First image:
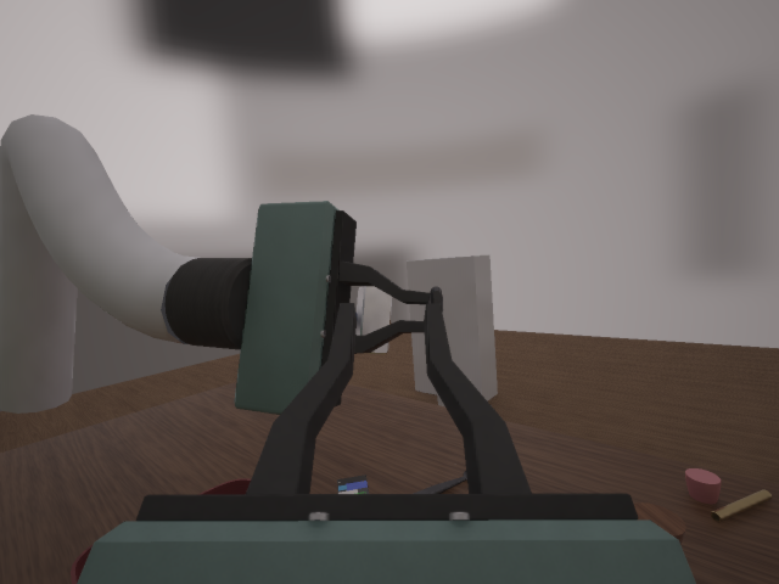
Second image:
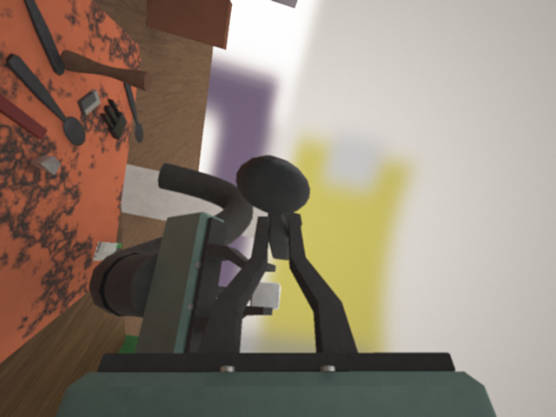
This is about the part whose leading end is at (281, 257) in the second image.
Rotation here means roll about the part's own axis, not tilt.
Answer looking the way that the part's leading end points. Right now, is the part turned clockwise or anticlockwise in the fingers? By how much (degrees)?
Clockwise, 8°
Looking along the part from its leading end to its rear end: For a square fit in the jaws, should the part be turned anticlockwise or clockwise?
Clockwise
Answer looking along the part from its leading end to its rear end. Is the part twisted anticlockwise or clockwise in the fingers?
Anticlockwise
